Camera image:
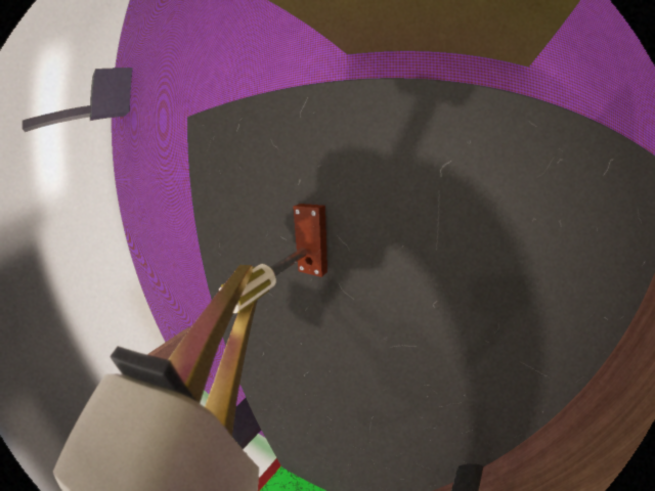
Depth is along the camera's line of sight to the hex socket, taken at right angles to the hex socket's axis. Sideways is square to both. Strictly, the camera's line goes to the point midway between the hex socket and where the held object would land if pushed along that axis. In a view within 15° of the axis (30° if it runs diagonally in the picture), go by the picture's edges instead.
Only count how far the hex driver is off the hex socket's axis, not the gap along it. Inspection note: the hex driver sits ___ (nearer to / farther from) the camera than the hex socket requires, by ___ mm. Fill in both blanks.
Nearer to, 8.3 mm
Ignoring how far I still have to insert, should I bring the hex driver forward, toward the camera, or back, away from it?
I should bring it back.
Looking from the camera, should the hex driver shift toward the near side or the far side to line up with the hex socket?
Far side
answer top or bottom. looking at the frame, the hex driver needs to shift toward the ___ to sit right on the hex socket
bottom
